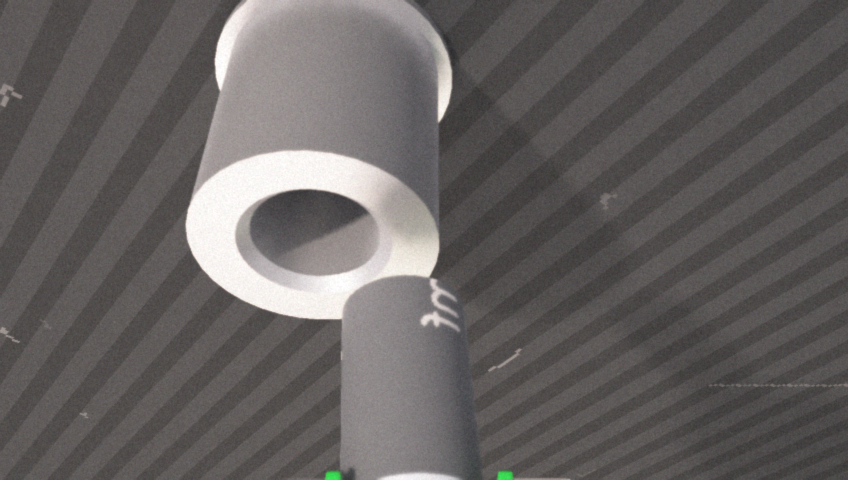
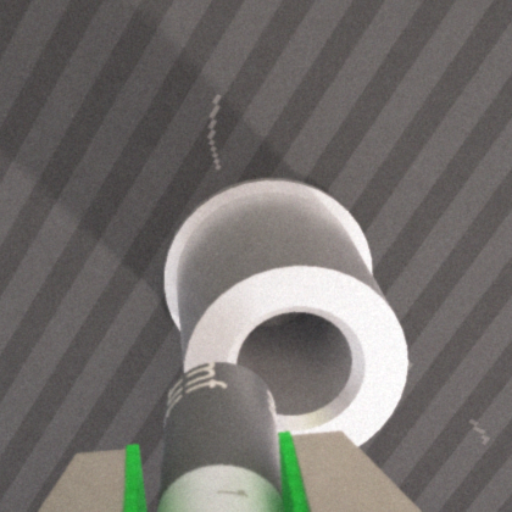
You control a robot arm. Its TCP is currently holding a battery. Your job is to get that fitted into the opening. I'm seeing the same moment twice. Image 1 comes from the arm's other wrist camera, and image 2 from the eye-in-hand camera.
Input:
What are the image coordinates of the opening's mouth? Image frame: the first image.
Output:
[313, 244]
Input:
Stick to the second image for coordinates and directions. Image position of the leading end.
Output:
[219, 409]
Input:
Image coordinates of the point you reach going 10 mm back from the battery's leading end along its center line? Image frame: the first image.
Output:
[406, 384]
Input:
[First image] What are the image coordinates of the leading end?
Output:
[403, 311]
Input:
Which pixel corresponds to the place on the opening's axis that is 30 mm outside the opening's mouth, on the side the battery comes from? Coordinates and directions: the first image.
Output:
[285, 467]
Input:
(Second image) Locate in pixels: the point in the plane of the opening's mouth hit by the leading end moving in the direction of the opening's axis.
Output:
[214, 374]
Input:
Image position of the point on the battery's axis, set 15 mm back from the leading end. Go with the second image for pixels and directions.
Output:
[221, 474]
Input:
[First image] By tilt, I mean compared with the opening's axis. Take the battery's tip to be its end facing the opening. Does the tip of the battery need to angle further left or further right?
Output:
Further right
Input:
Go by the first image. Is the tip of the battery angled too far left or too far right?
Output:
Too far left
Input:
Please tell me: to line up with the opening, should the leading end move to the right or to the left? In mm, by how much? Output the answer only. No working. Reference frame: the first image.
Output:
11.3 mm left
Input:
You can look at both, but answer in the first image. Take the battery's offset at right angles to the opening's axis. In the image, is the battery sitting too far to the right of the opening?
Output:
Yes
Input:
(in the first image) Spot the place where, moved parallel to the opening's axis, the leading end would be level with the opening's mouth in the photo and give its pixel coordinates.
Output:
[405, 248]
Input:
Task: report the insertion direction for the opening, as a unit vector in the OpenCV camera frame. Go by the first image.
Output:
[0.01, -0.75, 0.67]
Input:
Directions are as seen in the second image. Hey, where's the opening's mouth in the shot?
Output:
[295, 369]
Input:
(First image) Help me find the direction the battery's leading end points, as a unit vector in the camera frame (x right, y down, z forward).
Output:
[-0.06, -0.75, 0.66]
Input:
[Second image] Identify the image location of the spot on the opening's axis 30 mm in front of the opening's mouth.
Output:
[334, 495]
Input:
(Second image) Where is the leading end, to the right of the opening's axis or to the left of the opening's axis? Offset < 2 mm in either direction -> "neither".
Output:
left
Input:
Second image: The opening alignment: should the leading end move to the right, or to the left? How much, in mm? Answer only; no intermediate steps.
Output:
11.2 mm right
